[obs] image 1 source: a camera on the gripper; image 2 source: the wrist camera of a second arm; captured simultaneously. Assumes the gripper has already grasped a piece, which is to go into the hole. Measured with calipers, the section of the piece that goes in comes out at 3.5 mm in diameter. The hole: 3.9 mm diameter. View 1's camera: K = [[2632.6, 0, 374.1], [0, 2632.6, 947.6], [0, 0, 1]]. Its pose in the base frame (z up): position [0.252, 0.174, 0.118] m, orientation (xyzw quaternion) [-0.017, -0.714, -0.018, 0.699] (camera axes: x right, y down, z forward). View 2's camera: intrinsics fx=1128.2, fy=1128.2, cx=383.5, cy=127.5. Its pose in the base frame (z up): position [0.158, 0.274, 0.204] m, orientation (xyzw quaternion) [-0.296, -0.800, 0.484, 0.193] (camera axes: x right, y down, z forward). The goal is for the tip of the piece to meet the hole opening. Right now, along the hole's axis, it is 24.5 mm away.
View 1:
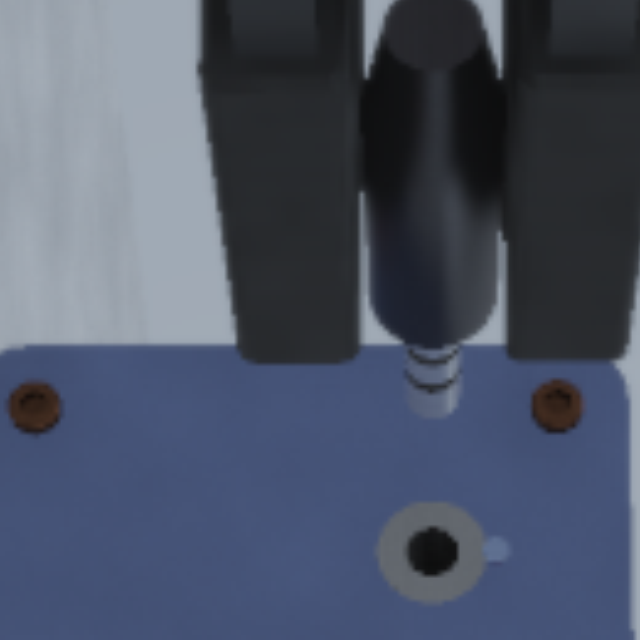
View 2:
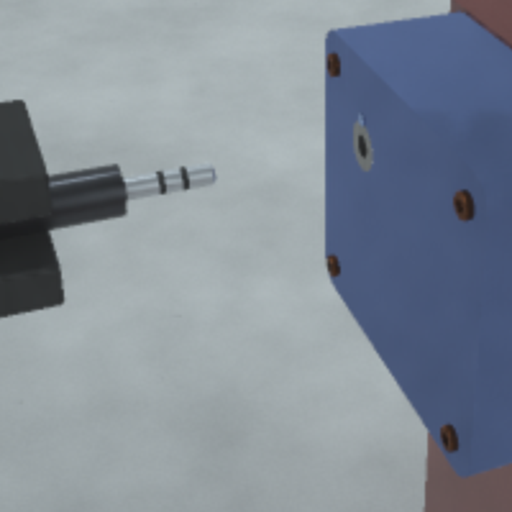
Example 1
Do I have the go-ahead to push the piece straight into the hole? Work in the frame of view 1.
Yes. It's lined up and straight, so push it straight in.
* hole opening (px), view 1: (432, 552)
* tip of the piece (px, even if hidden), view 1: (432, 398)
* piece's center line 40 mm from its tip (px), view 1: (433, 31)
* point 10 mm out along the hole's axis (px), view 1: (432, 493)
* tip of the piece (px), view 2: (213, 173)
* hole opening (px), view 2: (362, 146)
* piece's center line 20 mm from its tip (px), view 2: (80, 197)
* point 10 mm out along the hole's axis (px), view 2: (303, 157)
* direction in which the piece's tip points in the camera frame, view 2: [0.92, -0.16, 0.36]
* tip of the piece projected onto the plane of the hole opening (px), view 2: (362, 146)
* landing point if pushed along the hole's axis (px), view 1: (432, 552)
